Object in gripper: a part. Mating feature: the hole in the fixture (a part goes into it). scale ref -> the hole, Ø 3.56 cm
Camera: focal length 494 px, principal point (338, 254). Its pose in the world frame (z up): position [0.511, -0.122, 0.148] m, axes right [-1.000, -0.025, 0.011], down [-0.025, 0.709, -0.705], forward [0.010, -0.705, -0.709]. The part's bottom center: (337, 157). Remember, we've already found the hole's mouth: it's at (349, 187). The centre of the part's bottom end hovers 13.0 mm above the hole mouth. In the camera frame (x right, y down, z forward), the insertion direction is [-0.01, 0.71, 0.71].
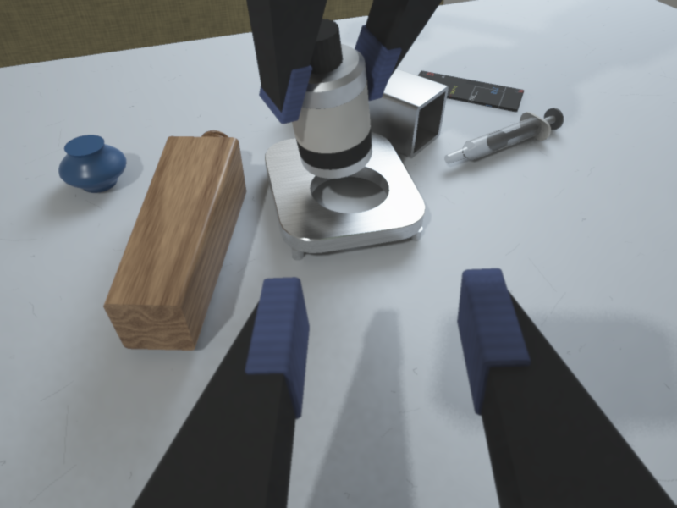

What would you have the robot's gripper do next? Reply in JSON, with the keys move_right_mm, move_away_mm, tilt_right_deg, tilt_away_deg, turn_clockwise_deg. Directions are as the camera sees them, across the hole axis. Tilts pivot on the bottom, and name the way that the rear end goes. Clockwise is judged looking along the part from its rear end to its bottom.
{"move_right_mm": 5.9, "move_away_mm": -4.0, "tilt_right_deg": 8, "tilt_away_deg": 6, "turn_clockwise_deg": 0}
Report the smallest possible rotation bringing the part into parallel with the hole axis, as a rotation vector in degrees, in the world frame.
[6, -7, 0]
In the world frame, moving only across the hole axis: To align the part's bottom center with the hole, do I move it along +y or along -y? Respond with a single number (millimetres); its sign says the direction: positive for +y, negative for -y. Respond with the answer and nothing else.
4.0
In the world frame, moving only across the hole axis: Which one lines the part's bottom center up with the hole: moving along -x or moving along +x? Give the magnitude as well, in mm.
-x, 5.9 mm
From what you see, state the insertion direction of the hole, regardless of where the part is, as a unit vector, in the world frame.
[0.00, 0.00, -1.00]
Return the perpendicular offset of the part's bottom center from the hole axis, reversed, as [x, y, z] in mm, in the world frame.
[-5.9, 4.0, 0.0]
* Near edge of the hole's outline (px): (349, 213)
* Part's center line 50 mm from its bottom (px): (319, 47)
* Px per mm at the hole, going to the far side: 1.4
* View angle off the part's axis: 50.2°
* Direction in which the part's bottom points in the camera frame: [0.12, 0.62, 0.77]
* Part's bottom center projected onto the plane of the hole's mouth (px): (336, 181)
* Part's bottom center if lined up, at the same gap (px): (350, 162)
